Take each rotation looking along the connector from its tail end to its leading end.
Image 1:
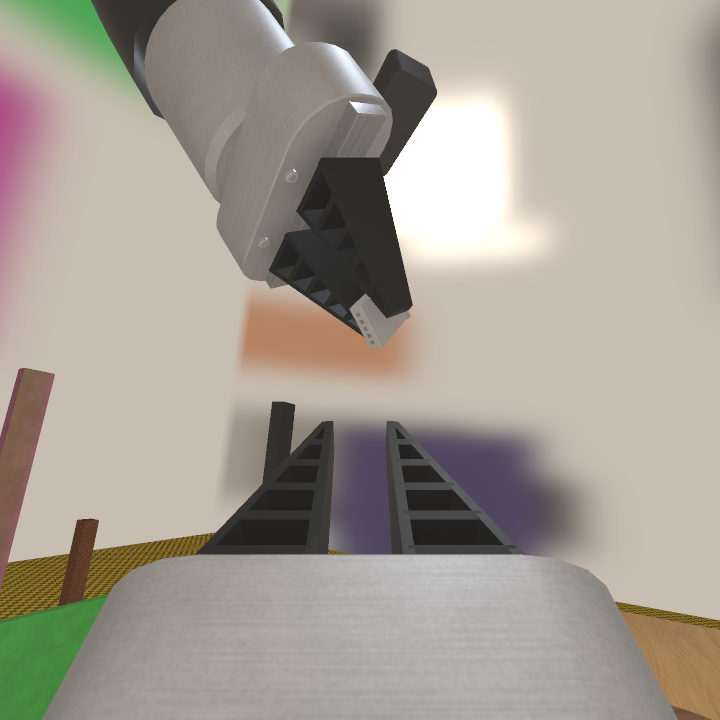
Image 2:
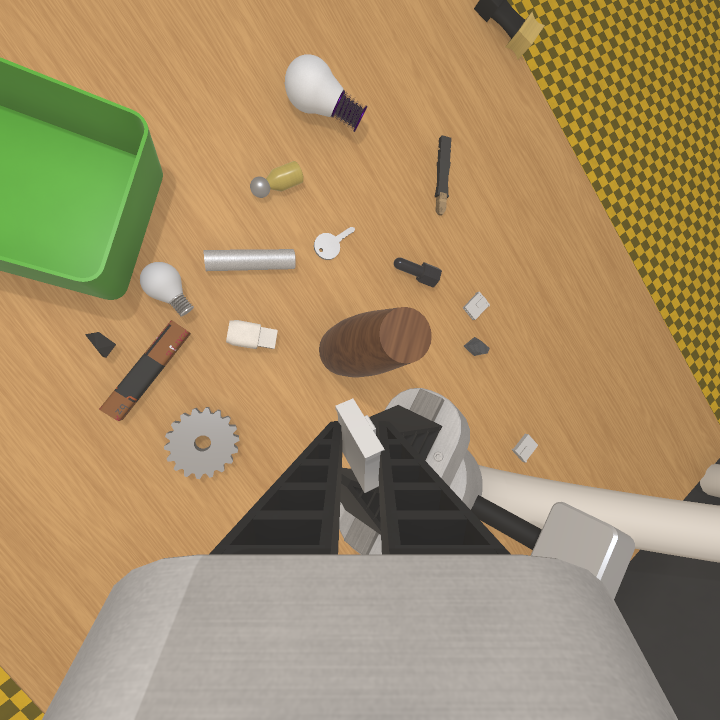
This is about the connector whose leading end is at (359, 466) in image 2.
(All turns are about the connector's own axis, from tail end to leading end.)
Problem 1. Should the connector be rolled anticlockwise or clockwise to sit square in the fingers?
Clockwise
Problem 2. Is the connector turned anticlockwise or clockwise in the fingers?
Anticlockwise
